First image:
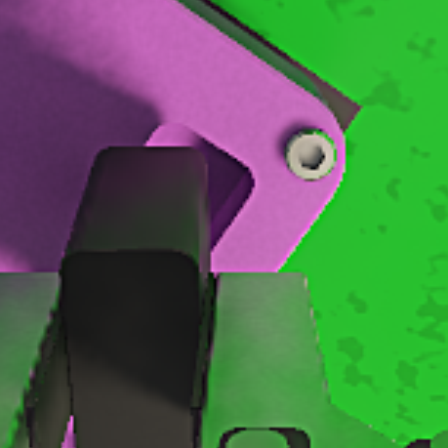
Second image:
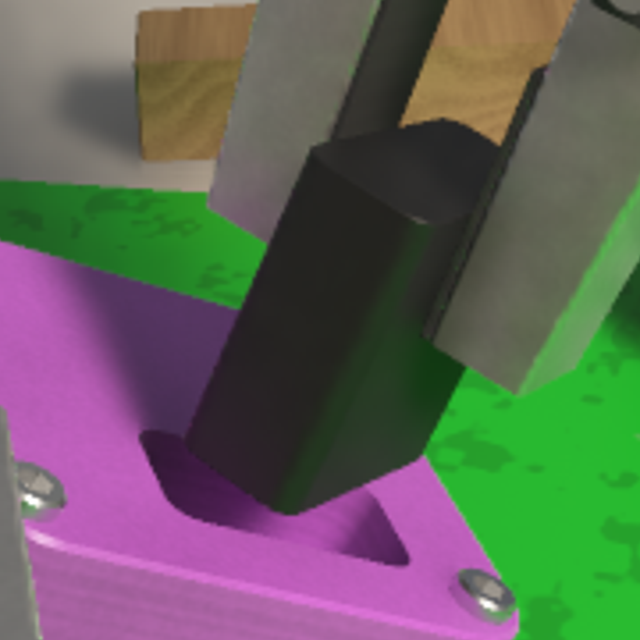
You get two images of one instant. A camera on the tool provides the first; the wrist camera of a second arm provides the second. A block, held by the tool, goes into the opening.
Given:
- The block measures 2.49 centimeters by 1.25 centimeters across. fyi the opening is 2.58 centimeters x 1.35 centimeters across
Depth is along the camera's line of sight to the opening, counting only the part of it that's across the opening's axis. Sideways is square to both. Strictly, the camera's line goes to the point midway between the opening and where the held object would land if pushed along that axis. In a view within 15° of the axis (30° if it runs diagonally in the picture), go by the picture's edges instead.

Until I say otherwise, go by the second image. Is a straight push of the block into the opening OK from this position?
No. Tilt the block's rear end 5° to the right and 3° away from the viewer, pivoting on its leading end. Twist it 35° clockwise, as seen from its rear end. Then push it straight in.
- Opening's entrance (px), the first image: [155, 234]
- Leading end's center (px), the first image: [154, 251]
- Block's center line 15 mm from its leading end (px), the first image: [145, 309]
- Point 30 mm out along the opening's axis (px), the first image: [154, 336]
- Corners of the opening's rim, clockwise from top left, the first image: [166, 112], [264, 176], [144, 347], [48, 291]
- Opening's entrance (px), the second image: [275, 498]
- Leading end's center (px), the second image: [305, 448]
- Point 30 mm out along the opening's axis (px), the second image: [445, 215]
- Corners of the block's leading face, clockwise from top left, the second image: [171, 440], [323, 383], [429, 456], [284, 523]
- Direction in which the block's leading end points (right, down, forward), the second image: [-0.32, 0.78, 0.53]
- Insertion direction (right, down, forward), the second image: [-0.41, 0.76, 0.50]
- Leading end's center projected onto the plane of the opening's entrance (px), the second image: [275, 498]
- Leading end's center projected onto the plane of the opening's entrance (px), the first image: [154, 235]
